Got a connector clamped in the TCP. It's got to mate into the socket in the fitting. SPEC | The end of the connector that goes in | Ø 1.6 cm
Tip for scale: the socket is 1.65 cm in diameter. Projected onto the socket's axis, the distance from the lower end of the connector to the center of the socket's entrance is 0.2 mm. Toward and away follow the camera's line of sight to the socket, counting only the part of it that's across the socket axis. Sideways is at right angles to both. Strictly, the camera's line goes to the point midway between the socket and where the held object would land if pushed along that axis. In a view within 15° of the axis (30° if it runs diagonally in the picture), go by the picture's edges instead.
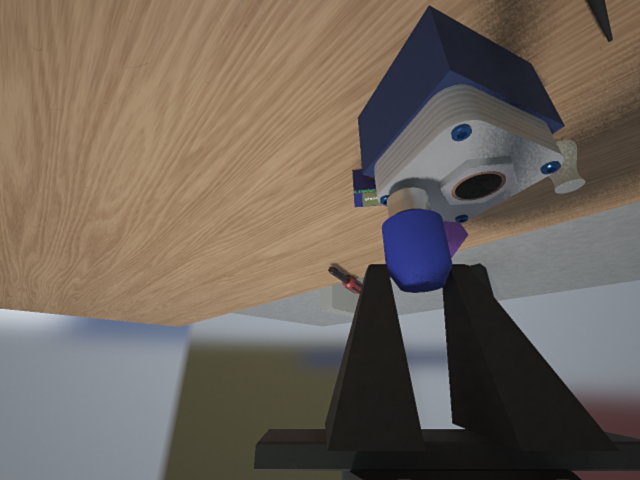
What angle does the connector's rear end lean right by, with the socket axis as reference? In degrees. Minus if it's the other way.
0
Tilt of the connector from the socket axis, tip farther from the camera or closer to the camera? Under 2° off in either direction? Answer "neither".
neither
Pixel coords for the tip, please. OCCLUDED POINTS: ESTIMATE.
(406, 194)
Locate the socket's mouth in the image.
(477, 187)
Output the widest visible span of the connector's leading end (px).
29
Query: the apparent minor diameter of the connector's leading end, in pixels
15
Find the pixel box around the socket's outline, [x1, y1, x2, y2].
[454, 173, 502, 198]
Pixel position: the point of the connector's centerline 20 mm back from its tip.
(413, 238)
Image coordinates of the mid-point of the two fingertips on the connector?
(414, 266)
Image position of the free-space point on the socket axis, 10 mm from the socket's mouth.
(484, 208)
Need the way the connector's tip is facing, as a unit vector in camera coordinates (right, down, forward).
[0.00, -0.90, 0.43]
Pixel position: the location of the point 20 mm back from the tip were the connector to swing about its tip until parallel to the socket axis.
(413, 238)
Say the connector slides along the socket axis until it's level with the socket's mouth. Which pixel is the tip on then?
(406, 194)
